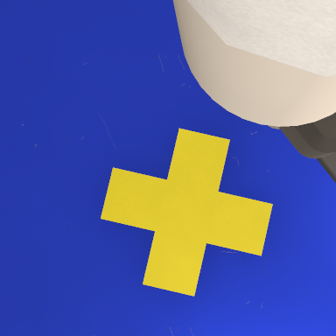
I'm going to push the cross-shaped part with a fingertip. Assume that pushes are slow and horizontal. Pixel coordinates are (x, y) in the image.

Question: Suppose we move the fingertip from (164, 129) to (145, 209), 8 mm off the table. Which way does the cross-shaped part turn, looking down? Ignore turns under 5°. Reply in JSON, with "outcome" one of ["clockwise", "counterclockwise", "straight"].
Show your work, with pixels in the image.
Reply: In the image, it goes mostly down.
The center of mass is at (187, 211).
The push's line passes left of the center of mass.
Pushing down, left of the center of mass, turns it counterclockwise.
Answer: {"outcome": "counterclockwise"}
